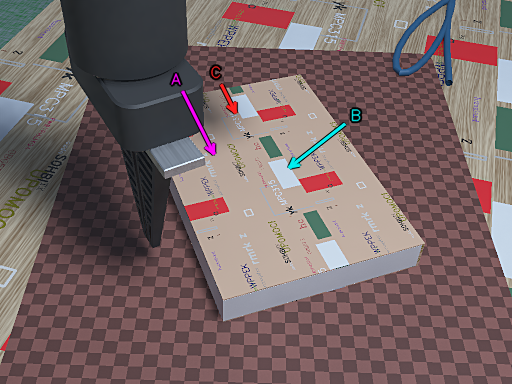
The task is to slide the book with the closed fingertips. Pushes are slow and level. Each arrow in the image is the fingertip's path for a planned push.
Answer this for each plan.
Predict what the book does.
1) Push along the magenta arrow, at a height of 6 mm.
It slides, and turns counterclockwise by about 10° (seen from above).
